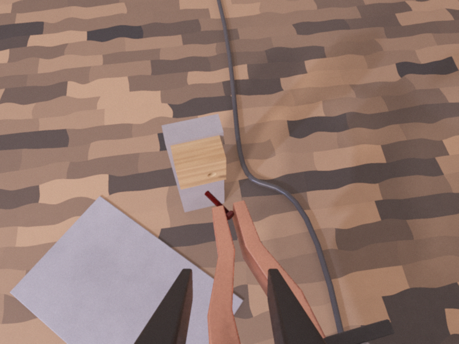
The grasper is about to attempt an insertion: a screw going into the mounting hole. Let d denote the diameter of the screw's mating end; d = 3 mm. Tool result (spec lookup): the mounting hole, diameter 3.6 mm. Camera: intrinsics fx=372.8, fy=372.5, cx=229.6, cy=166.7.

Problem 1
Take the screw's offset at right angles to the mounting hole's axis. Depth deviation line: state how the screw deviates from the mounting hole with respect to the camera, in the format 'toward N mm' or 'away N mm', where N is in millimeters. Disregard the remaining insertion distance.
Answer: toward 5.7 mm
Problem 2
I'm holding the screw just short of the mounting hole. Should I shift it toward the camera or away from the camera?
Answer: I should shift it away from the camera.
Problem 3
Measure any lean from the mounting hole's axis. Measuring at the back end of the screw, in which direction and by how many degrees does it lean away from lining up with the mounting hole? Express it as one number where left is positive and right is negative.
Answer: -29°
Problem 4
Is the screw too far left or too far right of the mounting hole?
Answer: left
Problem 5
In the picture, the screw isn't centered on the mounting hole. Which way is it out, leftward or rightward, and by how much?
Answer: Leftward, 5.0 mm
